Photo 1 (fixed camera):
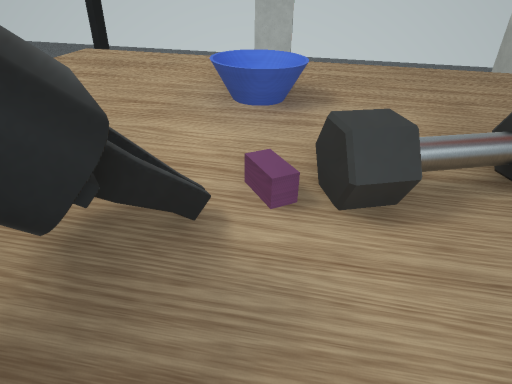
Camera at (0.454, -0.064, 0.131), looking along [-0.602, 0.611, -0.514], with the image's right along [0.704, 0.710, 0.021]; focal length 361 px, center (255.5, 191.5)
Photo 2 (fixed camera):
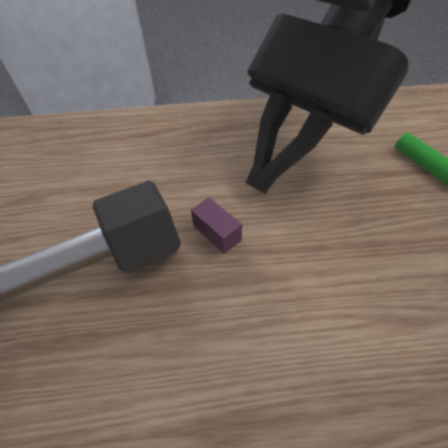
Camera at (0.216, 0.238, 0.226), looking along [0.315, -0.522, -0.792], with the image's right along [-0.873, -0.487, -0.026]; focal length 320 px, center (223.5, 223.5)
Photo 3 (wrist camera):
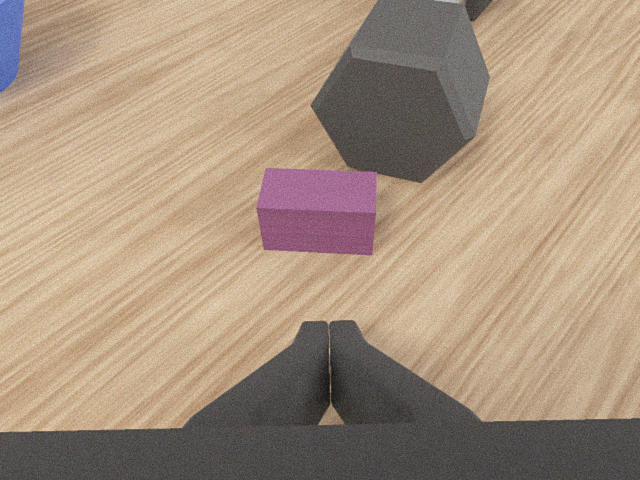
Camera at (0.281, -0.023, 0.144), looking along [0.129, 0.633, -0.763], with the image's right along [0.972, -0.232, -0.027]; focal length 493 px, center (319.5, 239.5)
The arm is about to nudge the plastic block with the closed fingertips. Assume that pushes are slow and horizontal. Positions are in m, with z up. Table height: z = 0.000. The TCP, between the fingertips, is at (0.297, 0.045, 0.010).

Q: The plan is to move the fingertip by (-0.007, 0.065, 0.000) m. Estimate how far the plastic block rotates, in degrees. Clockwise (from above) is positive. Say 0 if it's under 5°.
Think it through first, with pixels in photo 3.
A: The push goes from (329, 351) to (270, 204).
In photo 3, it goes mostly up.
The center of mass is at (319, 211).
The push's line passes left of the center of mass.
Pushing up, left of the center of mass, turns it clockwise.
Answer: 43

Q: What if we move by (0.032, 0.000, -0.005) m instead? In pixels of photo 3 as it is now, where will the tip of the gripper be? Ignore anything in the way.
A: (429, 336)

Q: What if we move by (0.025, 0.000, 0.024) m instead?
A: (420, 288)

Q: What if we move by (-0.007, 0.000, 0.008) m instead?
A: (306, 343)

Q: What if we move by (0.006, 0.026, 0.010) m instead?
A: (327, 258)

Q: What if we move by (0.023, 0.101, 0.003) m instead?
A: (323, 128)
